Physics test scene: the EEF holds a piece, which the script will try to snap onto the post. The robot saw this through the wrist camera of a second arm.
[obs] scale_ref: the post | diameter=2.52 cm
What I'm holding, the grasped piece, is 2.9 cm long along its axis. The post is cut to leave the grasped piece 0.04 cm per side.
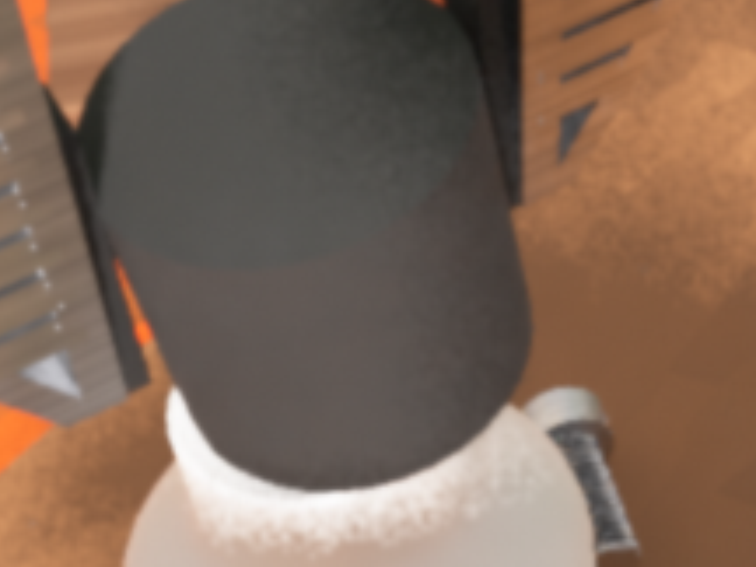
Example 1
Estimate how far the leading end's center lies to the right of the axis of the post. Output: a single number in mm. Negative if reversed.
4

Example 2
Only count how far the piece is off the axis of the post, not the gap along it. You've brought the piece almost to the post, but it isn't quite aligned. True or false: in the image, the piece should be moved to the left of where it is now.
True

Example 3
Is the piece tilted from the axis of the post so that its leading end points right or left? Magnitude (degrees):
Right, 4°

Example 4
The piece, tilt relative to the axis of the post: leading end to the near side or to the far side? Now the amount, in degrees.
Far side, 6°

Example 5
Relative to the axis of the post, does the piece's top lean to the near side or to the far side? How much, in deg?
Near side, 6°
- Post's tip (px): [314, 388]
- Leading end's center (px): [355, 342]
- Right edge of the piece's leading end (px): [528, 293]
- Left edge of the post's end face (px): [174, 423]
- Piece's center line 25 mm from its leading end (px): [288, 144]
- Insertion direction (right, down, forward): [0.09, 0.72, 0.69]
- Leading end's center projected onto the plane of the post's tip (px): [365, 383]
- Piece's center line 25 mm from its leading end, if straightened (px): [304, 114]
